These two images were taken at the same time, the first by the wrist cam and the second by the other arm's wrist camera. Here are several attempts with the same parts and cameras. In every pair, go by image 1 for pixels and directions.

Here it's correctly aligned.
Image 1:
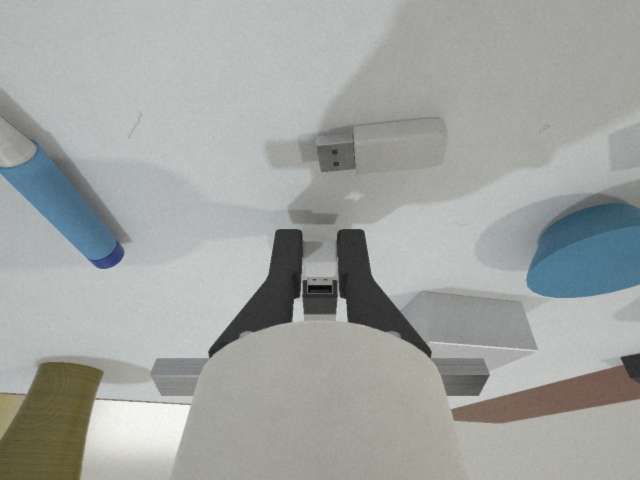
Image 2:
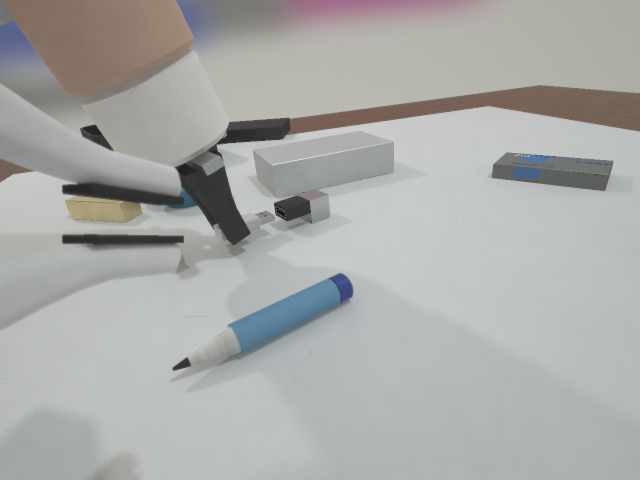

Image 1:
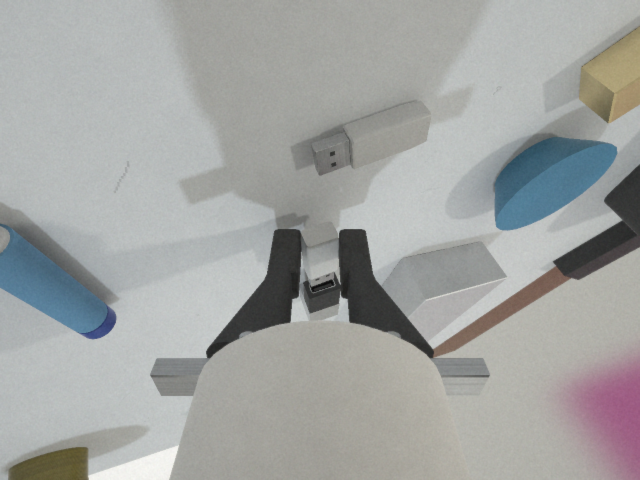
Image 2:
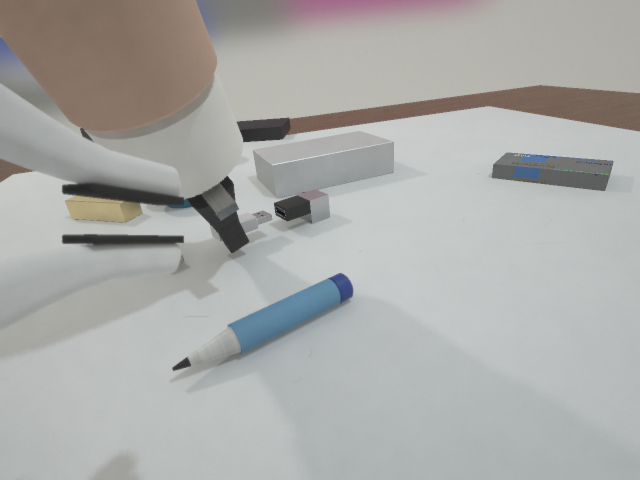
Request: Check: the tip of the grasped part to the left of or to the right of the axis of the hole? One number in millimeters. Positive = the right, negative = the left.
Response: -0.7
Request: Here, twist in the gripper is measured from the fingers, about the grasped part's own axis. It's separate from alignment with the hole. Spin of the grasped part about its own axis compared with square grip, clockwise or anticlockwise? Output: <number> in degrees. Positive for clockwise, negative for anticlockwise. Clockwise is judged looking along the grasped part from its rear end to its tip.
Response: -21.9
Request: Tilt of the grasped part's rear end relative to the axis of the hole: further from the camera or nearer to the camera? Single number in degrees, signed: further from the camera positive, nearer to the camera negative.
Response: -0.6
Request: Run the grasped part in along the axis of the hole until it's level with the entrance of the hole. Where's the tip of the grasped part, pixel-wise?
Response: (320, 288)
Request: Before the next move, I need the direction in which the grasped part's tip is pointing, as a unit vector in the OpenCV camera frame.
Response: [0.01, 0.53, 0.85]
